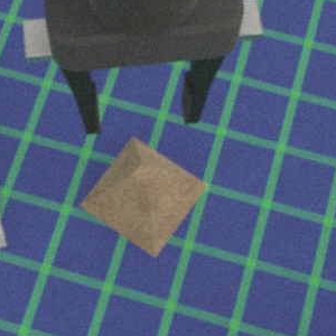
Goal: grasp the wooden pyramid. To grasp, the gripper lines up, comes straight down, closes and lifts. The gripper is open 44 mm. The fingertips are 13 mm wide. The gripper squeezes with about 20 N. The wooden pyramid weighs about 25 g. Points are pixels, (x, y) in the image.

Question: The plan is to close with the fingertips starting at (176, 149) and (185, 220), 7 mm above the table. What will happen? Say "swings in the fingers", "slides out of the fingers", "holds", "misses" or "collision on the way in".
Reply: slides out of the fingers
